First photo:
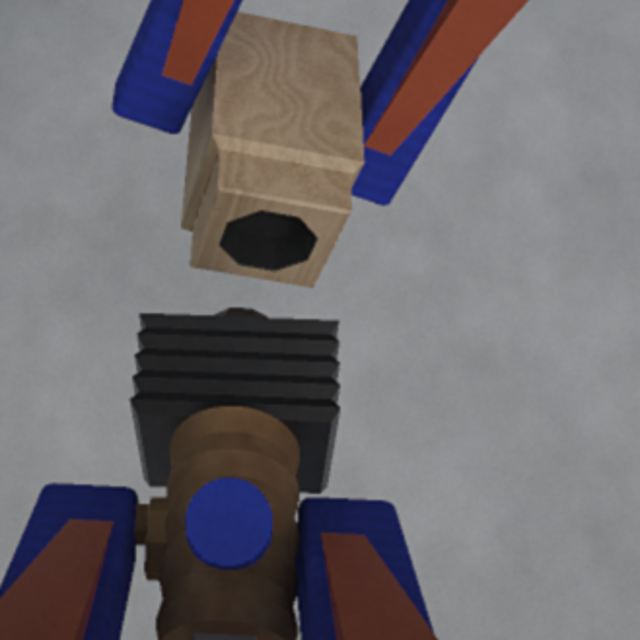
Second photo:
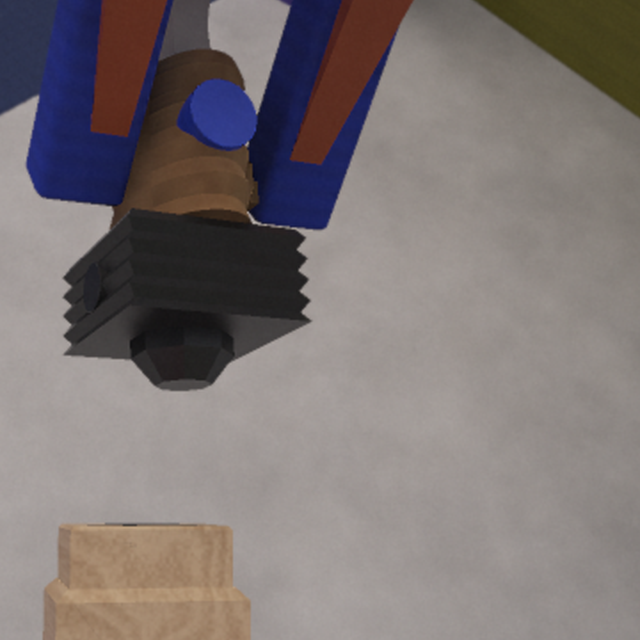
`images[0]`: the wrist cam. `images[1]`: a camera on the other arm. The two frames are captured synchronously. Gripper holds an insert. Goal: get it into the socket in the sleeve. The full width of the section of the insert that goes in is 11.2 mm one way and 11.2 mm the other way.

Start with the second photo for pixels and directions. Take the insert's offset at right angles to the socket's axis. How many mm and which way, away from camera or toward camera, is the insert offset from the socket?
3.6 mm toward the camera.

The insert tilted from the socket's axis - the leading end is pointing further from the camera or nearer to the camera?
nearer

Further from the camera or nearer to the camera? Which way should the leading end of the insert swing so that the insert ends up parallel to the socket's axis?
further

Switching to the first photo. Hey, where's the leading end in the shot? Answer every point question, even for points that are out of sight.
[240, 320]

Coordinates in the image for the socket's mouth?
[268, 241]

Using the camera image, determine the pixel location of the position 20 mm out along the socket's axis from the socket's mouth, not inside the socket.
[265, 374]

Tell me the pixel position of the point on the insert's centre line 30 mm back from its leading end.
[229, 582]

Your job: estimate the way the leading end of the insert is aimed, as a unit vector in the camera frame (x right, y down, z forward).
[0.04, -0.78, 0.63]

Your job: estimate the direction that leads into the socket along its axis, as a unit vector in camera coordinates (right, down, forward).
[0.03, -0.71, 0.70]

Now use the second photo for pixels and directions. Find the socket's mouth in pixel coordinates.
[140, 524]

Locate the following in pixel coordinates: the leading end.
[183, 385]

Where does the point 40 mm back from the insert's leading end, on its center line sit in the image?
[172, 75]

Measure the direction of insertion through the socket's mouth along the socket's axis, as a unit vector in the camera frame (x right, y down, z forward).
[0.00, 0.98, -0.18]

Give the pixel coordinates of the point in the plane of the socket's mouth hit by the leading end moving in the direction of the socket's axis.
[183, 525]

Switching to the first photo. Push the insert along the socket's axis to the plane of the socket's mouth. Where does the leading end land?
[244, 216]

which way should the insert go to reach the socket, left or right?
right

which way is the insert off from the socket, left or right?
left

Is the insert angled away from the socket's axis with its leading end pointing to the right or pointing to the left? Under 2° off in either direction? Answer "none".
none

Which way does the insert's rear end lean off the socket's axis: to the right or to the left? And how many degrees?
0°
